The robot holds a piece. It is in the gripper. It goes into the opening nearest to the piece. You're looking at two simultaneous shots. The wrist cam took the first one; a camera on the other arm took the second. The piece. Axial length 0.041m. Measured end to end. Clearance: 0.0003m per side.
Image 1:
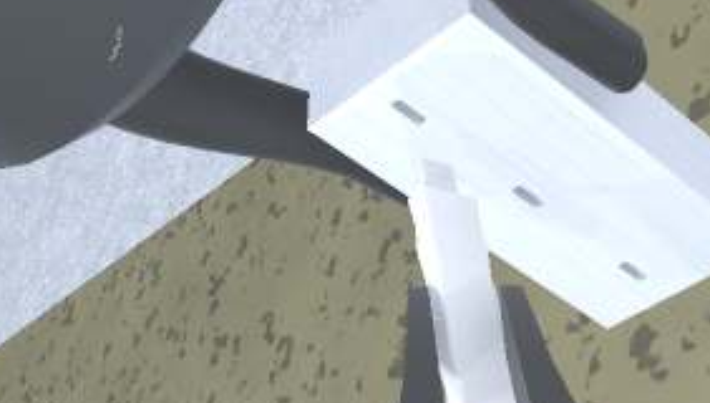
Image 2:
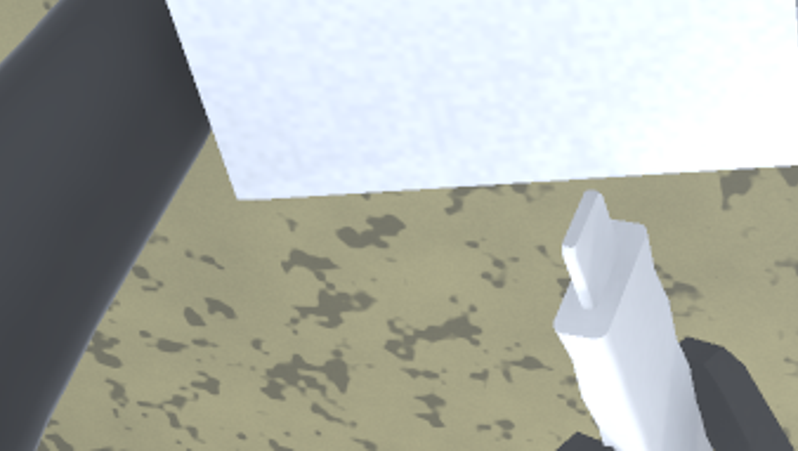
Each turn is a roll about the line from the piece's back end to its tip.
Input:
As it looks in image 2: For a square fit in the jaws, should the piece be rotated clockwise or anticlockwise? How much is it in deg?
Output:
clockwise, 27.5°
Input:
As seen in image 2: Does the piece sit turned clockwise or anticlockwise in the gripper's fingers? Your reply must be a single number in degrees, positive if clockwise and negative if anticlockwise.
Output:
-27.5
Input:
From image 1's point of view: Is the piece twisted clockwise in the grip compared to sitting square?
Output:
yes
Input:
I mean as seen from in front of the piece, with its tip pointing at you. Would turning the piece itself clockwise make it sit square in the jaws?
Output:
yes
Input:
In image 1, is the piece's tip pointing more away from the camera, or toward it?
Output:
away
